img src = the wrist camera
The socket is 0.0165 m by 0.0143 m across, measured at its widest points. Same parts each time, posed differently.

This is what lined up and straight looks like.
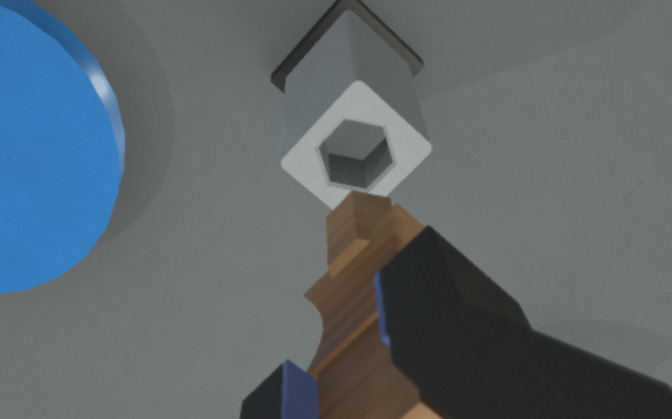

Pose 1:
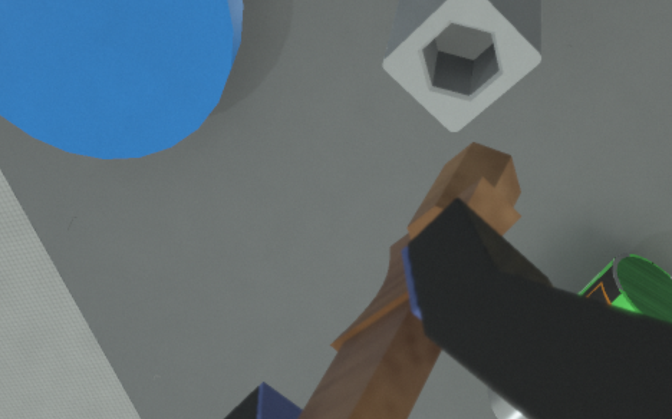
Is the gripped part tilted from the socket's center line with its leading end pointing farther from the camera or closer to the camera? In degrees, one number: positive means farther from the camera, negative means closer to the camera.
-2.4

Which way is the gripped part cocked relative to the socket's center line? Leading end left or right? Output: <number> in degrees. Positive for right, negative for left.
14.2

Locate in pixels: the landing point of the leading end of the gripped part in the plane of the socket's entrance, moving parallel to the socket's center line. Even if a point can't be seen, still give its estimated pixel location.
(493, 67)

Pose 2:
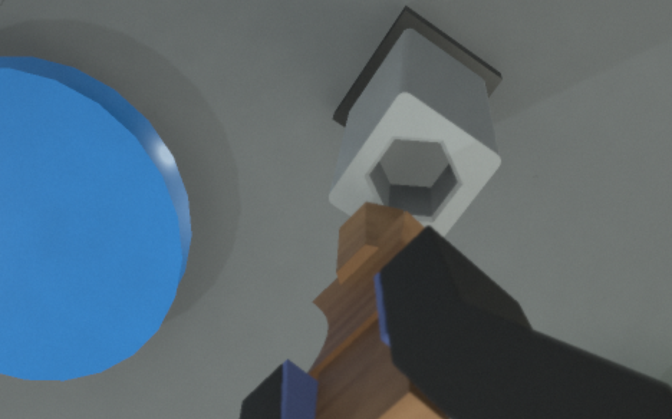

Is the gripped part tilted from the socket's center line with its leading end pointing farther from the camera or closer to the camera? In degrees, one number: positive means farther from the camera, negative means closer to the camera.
-0.8

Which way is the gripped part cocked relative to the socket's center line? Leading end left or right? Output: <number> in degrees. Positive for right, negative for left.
-2.6

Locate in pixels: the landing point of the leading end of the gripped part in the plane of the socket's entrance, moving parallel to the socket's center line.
(377, 228)

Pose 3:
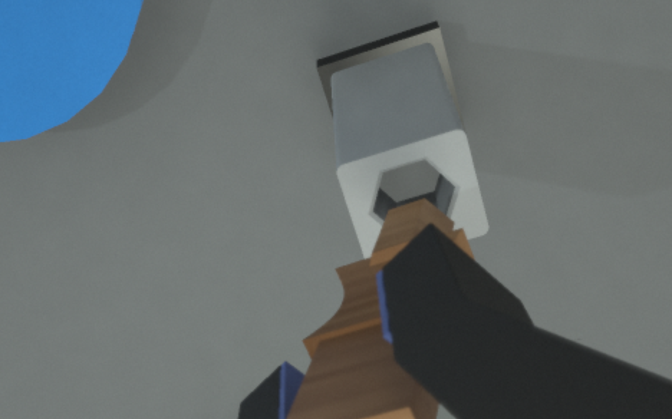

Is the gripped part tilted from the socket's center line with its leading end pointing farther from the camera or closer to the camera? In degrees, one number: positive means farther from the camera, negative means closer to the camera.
5.7

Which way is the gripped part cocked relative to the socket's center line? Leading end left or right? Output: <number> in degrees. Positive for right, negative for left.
11.2

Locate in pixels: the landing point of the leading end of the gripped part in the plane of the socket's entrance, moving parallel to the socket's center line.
(414, 211)

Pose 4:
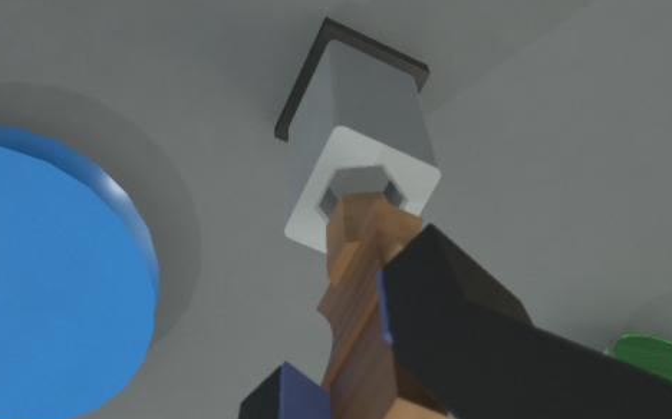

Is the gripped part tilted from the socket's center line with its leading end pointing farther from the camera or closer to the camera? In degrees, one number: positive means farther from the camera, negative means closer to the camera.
0.0

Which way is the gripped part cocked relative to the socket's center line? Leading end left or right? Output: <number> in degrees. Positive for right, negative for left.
0.0

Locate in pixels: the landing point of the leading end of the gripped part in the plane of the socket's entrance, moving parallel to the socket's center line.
(361, 203)

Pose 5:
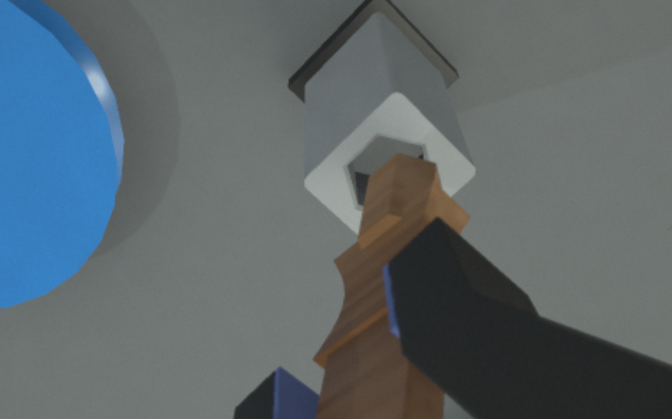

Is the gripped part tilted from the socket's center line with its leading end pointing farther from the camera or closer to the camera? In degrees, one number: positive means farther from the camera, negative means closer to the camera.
-6.4

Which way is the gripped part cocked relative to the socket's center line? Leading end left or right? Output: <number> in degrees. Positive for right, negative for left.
9.7

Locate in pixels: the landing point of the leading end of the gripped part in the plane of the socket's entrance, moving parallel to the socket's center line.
(403, 168)

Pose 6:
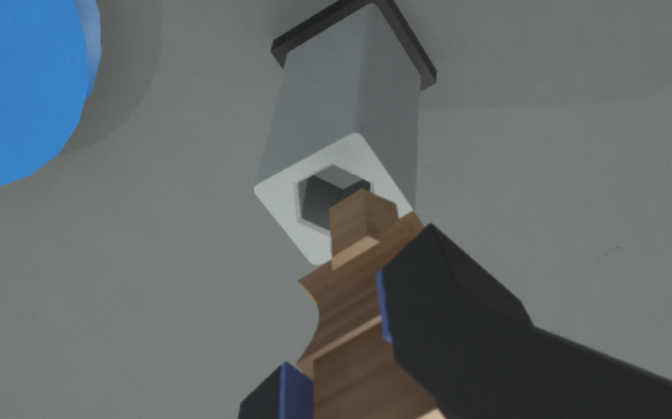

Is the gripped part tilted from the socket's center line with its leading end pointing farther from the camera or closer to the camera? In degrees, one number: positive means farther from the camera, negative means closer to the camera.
10.4

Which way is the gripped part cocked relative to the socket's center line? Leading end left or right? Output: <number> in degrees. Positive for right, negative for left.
-4.8

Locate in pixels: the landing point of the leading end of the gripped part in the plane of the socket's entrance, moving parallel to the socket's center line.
(367, 187)

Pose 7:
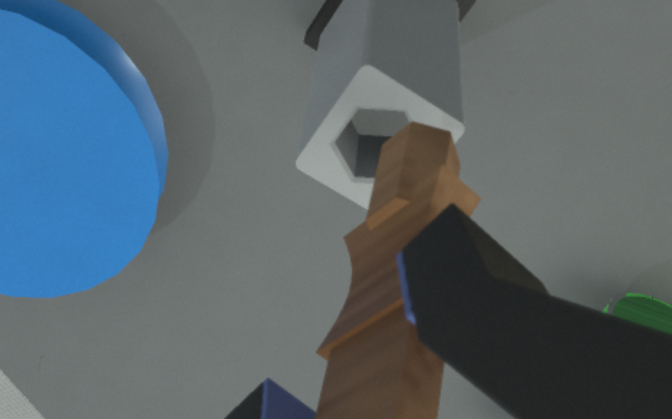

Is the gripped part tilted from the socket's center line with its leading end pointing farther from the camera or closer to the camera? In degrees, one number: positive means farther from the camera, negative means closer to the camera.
-8.7

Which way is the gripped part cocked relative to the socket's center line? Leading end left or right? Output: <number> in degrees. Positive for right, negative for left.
5.7

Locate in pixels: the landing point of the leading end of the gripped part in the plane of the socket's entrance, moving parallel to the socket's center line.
(422, 126)
